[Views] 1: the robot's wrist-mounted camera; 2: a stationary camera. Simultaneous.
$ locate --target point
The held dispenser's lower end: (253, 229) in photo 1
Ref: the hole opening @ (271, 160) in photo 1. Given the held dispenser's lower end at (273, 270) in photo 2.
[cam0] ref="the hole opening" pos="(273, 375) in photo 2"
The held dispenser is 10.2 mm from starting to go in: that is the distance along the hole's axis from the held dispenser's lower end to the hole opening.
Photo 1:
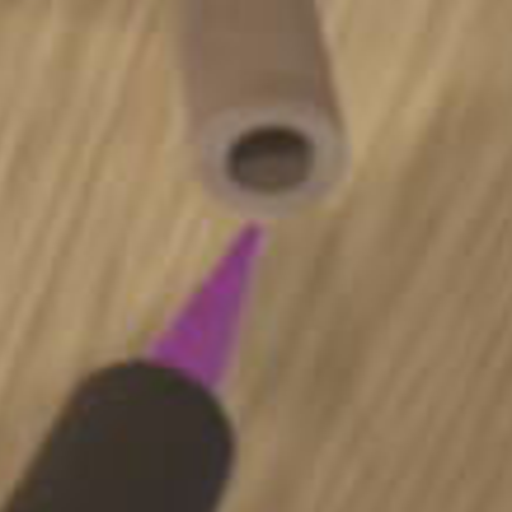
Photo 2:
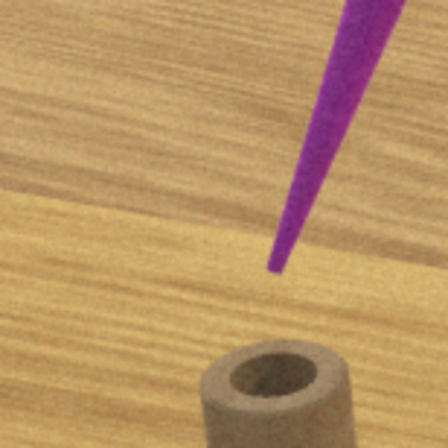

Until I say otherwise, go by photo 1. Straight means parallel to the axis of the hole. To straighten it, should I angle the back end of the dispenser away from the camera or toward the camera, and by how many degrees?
Away from the camera, 25 degrees
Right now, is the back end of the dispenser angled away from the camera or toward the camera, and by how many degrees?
Toward the camera, 25 degrees
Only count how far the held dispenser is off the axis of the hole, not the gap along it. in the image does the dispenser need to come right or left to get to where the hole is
right
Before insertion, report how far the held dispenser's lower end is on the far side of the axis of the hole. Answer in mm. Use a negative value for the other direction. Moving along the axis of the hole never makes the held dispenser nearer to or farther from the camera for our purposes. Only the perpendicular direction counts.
-1
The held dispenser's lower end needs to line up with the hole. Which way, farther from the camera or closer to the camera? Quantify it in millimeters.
1 mm farther
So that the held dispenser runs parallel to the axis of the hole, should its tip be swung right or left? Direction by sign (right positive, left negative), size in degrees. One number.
-12
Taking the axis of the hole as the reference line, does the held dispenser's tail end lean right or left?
Left
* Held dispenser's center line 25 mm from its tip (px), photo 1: (205, 324)
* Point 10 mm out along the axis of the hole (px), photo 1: (283, 229)
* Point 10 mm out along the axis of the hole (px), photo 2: (263, 286)
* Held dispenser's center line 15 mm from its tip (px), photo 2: (325, 132)
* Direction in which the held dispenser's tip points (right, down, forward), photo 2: [-0.38, 0.89, 0.25]
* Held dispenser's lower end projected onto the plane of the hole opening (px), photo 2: (284, 361)
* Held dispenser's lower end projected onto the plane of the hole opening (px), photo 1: (241, 158)
